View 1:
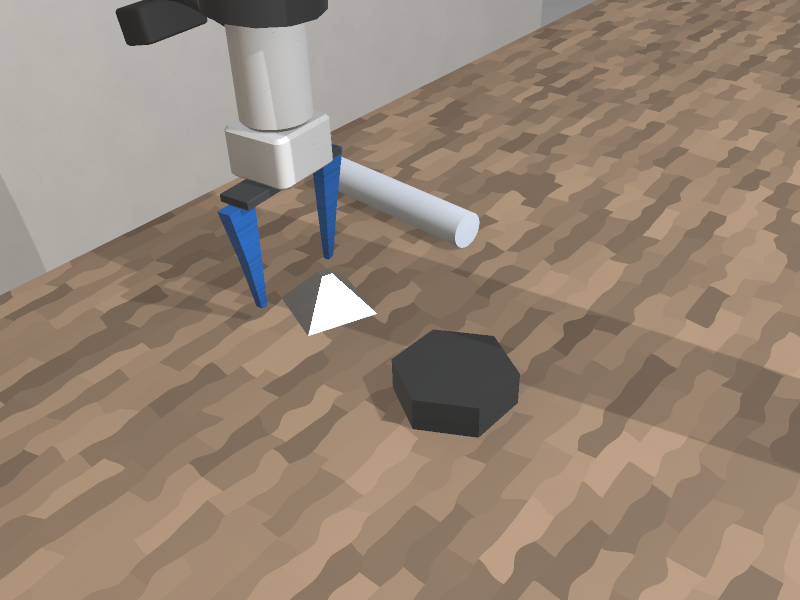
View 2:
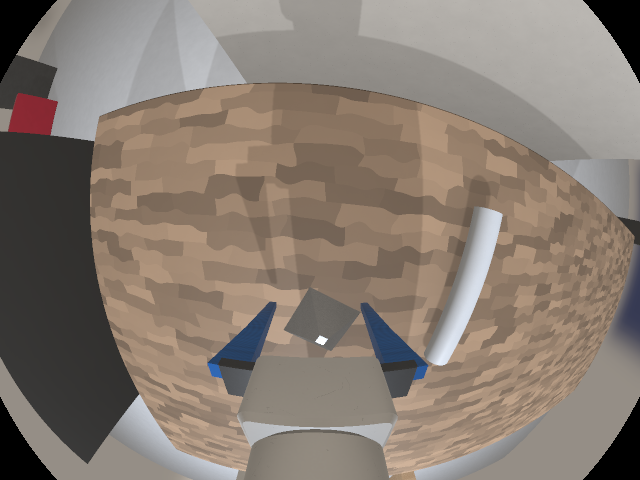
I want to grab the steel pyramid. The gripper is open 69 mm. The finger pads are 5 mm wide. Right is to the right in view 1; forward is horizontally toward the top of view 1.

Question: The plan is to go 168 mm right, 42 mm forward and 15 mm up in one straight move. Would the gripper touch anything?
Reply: Yes
